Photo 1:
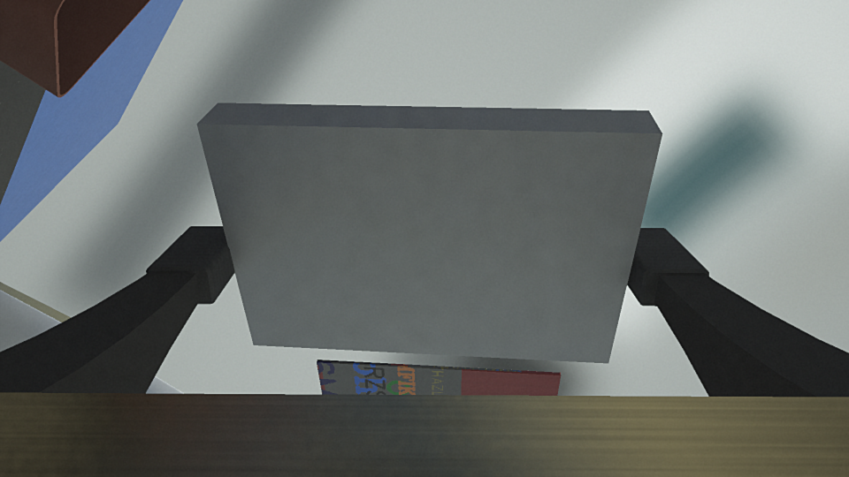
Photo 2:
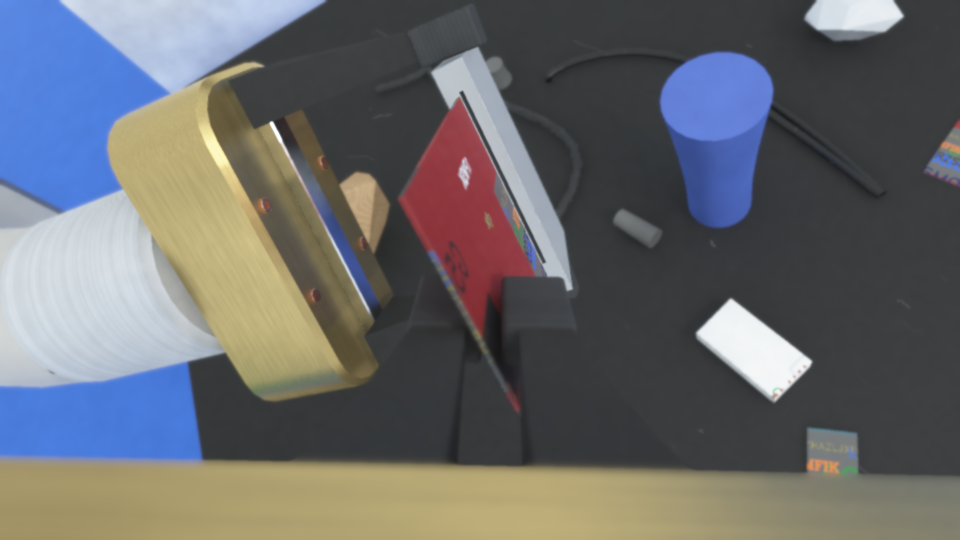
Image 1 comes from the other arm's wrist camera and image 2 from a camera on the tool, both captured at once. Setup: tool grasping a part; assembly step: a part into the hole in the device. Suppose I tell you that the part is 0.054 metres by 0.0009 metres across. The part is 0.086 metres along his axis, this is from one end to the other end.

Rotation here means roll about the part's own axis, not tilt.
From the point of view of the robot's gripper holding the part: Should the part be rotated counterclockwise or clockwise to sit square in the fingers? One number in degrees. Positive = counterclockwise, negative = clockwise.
-27
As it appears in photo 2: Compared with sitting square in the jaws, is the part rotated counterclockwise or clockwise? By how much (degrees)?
counterclockwise, 27 degrees
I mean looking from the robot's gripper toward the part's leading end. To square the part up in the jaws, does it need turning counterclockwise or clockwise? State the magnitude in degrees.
clockwise, 27 degrees
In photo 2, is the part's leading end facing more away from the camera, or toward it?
away
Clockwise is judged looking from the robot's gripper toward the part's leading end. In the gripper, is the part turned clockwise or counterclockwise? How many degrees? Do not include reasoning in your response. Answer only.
counterclockwise, 27 degrees
